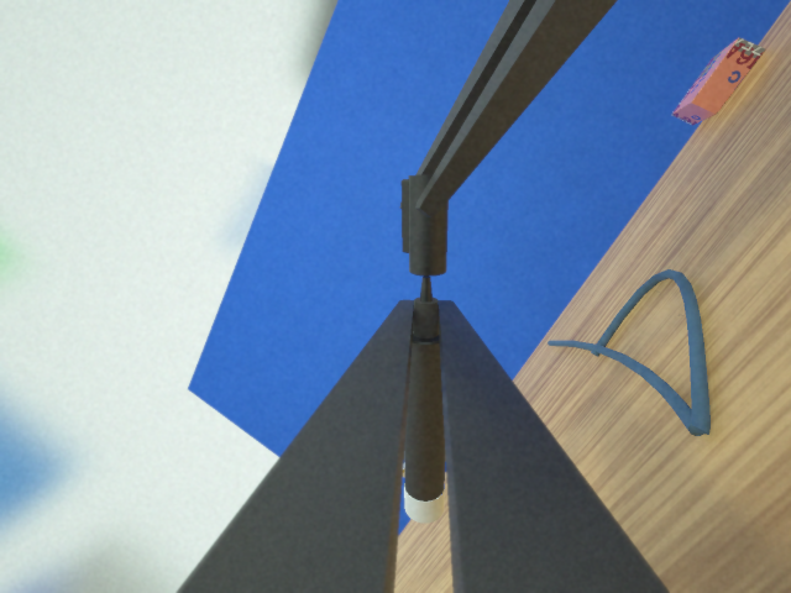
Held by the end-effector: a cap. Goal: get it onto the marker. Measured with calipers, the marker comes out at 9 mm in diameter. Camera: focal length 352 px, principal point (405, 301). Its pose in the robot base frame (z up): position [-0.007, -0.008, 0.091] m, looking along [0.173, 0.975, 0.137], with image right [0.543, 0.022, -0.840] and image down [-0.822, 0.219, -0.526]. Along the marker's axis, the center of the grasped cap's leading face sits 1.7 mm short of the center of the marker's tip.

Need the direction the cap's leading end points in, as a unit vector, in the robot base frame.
[-0.72, 0.52, -0.46]
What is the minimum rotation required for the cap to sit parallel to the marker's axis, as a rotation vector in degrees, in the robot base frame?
[0, 0, 0]
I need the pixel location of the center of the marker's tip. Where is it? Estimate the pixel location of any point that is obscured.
(426, 277)
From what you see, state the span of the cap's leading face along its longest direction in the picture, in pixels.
37 px
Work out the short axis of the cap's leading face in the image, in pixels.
9 px
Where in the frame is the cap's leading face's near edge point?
(427, 276)
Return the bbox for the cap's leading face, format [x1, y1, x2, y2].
[409, 267, 446, 276]
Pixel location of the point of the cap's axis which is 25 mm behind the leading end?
(428, 191)
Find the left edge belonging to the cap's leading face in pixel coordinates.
(409, 271)
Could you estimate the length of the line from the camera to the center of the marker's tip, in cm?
11.6 cm
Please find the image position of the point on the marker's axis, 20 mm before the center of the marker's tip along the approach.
(427, 214)
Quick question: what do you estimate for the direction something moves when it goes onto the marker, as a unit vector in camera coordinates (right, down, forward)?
[0.01, 0.95, 0.32]
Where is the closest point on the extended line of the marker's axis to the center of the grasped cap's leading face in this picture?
(426, 271)
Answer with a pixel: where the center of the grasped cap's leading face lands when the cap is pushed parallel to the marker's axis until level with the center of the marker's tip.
(427, 277)
